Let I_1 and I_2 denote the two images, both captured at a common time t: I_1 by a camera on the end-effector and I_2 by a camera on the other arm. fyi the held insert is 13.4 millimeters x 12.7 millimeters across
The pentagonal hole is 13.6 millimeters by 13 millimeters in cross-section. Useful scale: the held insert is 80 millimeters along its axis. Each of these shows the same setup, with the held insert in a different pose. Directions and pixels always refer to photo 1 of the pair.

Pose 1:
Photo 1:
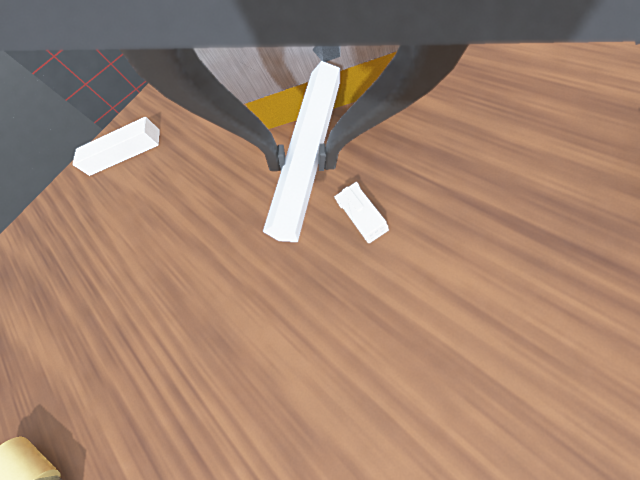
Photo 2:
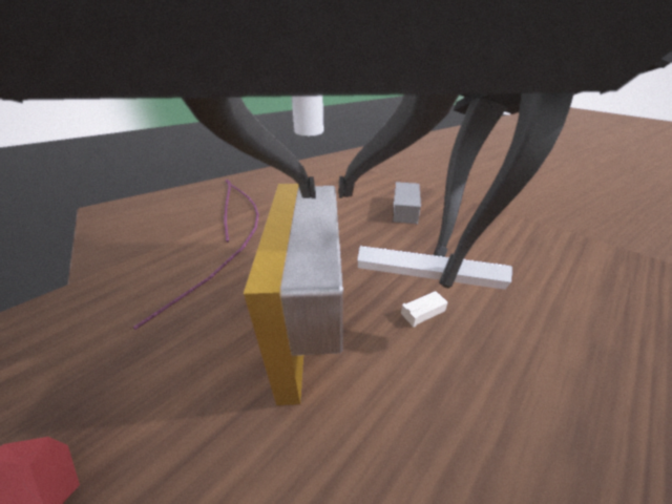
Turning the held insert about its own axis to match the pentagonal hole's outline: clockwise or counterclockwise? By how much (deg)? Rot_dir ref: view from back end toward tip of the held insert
Clockwise, 2°
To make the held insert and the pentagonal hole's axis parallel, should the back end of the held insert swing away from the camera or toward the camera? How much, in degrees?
Toward, 4°
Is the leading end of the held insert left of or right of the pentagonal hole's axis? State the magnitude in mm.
Left, 1.5 mm
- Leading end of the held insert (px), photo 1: (326, 74)

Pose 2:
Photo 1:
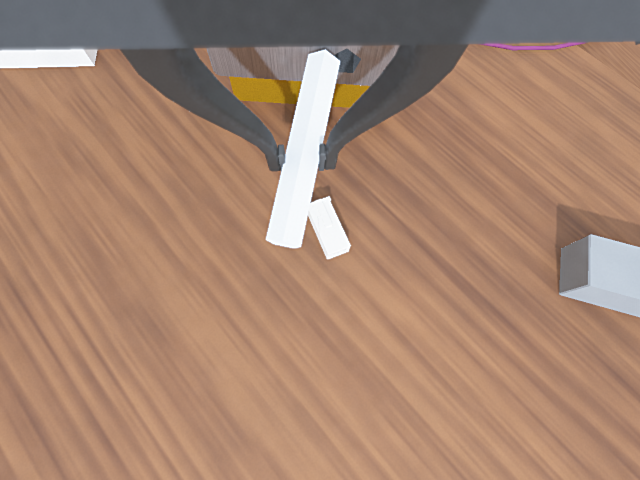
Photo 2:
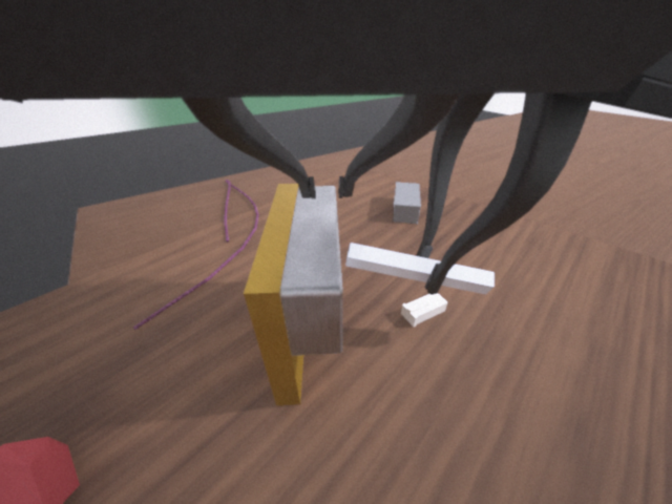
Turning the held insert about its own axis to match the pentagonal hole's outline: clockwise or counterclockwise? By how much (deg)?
Counterclockwise, 3°
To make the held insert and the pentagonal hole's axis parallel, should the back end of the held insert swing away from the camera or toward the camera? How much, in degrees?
Toward, 10°
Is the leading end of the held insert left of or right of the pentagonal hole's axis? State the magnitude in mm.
Left, 9.2 mm
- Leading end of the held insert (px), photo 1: (324, 61)

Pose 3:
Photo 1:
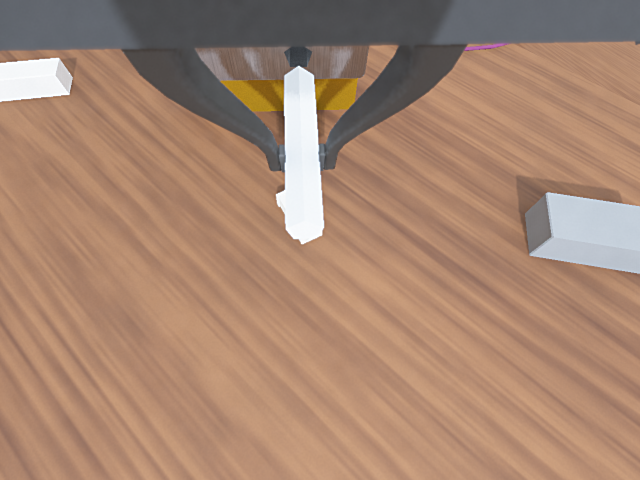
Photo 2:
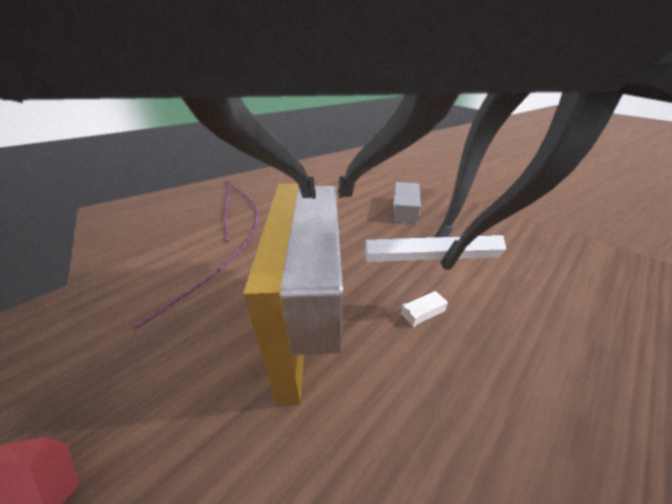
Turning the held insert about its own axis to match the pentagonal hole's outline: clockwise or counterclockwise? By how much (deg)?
0°
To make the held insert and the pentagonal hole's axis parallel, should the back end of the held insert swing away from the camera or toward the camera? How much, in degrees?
0°
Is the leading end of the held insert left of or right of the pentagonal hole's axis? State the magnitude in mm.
0.0 mm
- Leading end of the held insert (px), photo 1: (299, 79)
